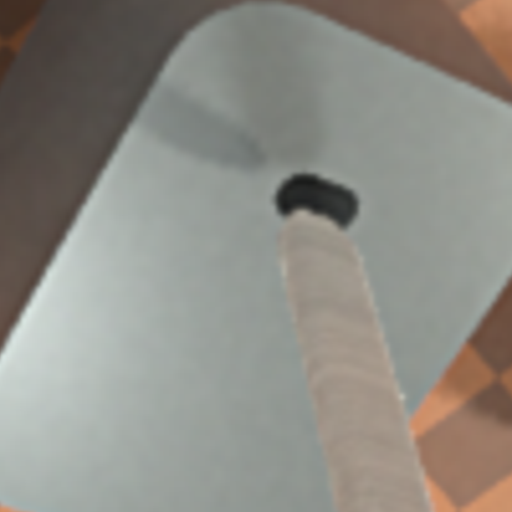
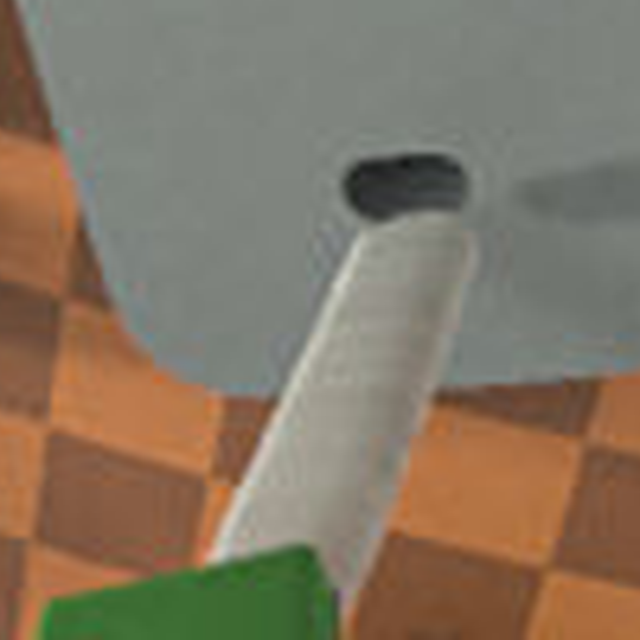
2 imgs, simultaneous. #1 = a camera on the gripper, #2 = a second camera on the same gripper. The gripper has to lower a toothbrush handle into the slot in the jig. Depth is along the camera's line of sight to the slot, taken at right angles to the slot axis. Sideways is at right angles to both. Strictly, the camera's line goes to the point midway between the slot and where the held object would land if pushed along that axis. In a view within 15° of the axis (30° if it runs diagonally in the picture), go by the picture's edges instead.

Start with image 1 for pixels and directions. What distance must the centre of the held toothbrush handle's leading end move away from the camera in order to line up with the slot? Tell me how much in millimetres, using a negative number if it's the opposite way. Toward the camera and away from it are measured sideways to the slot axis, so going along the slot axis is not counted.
+2.6
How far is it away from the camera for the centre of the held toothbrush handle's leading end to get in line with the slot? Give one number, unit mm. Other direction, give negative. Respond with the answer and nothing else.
+2.6
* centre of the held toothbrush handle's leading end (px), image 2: (424,230)
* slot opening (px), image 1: (317,203)
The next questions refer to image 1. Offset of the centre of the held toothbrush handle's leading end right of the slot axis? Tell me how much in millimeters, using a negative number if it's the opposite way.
-1.8
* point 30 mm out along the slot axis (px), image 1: (400,357)
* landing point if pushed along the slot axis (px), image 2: (444,184)
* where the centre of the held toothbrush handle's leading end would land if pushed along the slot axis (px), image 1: (294,193)
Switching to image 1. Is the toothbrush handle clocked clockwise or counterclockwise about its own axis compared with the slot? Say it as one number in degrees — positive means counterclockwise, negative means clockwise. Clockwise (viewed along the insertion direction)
+2
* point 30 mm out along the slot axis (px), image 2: (301,404)
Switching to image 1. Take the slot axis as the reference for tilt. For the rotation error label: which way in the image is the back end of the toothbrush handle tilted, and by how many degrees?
Left, 7°
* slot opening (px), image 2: (405,188)
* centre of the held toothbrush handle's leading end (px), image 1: (311,226)
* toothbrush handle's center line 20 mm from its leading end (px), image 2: (375,352)
